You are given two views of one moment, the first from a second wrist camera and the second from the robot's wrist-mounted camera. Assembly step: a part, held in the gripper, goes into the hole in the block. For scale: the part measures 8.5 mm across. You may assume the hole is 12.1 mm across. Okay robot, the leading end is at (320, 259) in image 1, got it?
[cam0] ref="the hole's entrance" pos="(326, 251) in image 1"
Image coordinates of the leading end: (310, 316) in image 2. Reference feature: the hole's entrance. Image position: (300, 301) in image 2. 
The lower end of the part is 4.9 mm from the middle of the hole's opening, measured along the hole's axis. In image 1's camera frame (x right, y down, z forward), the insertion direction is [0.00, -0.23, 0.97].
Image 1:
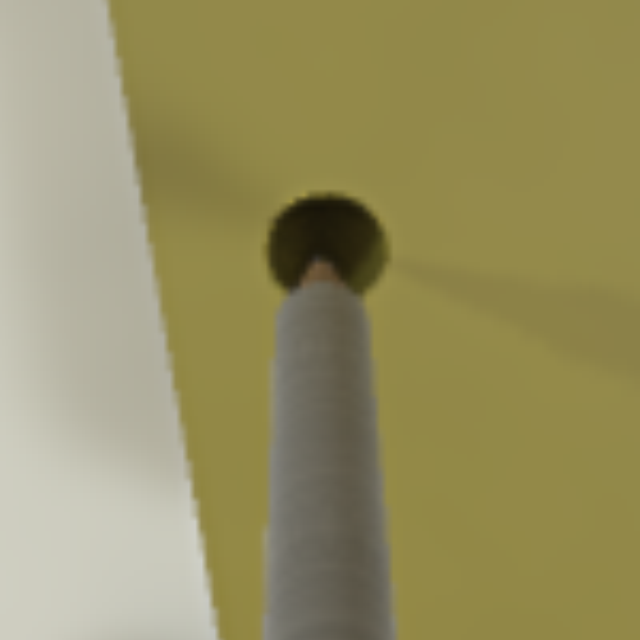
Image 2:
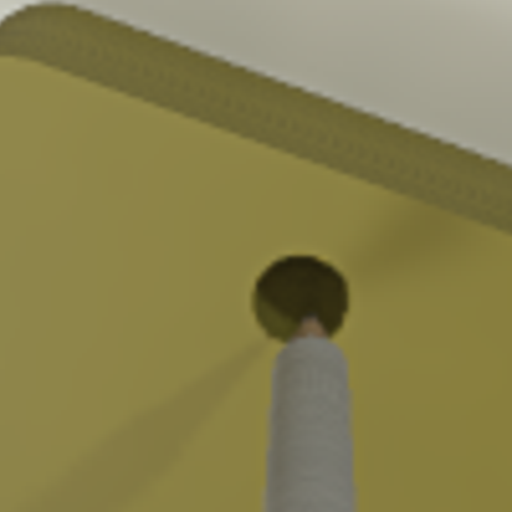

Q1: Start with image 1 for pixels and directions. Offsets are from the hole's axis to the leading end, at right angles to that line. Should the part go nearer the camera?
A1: No

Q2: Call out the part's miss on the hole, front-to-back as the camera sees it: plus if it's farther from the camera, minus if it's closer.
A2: -1.1 mm

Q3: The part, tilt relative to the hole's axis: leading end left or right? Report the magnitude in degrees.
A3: 0°

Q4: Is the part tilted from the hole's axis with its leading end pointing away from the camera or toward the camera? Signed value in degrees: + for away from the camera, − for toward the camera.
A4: 0
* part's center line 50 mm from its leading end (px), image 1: (326, 510)
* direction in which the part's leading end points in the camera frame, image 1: [-0.01, -0.23, 0.97]
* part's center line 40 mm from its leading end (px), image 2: (309, 470)
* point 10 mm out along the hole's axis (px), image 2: (300, 332)
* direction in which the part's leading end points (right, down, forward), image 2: [0.00, -0.24, 0.97]
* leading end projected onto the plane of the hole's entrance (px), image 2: (310, 301)
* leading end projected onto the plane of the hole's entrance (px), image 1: (320, 241)
